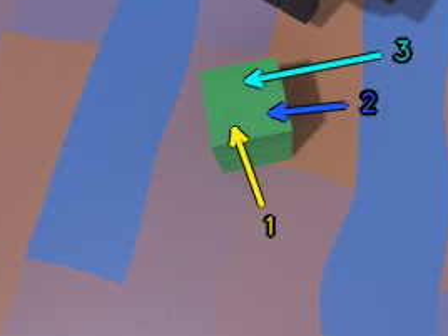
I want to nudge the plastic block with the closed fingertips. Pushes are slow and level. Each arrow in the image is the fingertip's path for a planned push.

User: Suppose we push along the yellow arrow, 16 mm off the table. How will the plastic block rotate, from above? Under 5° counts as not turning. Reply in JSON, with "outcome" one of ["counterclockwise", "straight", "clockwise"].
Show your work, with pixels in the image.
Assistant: The push goes from (261, 204) to (234, 129).
In the image, it goes mostly up.
The center of mass is at (248, 117). Projected to the push's height, it's at (249, 122).
The push's line passes left of the center of mass.
Pushing up, left of the center of mass, turns it clockwise.
Answer: {"outcome": "clockwise"}
